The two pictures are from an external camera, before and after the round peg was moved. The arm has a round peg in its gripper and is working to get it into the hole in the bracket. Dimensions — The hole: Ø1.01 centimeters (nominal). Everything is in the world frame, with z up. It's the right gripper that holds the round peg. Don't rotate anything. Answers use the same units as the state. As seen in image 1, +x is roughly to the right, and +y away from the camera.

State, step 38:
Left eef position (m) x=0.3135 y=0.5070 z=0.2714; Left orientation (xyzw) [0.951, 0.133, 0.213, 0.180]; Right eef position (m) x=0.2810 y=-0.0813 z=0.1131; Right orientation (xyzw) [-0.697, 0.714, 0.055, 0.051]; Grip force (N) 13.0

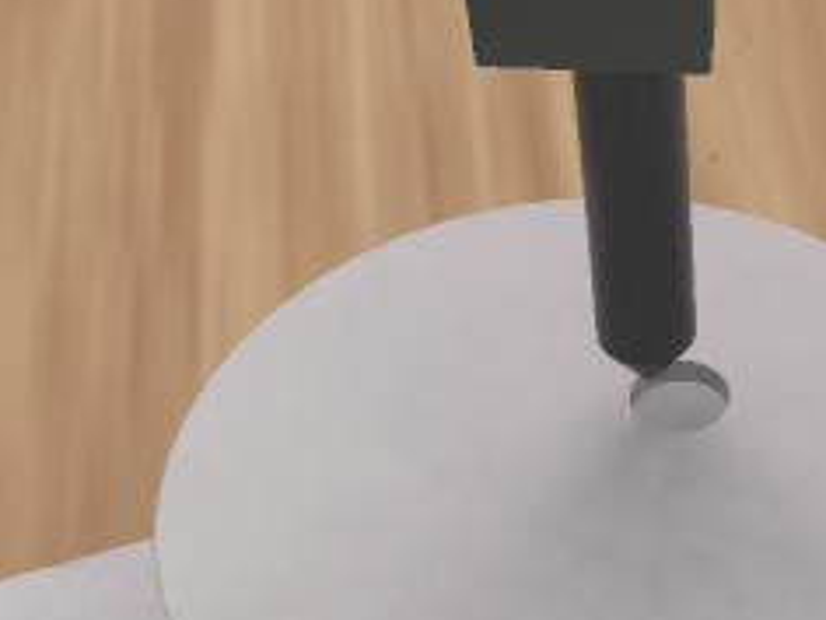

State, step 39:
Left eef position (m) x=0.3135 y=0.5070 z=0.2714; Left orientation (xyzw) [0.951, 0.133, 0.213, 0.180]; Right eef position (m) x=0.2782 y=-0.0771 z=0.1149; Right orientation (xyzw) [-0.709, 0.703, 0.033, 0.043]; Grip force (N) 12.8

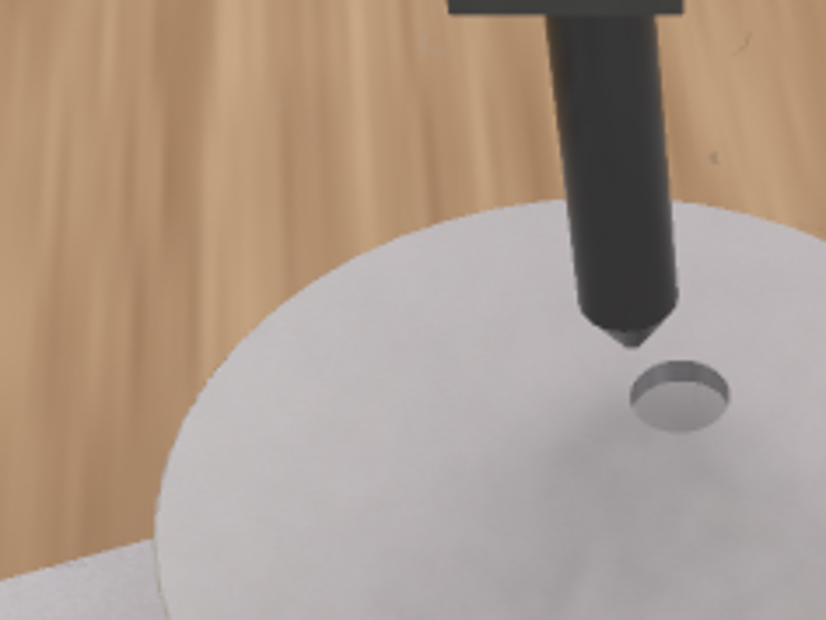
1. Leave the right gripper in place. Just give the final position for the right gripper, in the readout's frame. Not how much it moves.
x=0.2782 y=-0.0771 z=0.1149
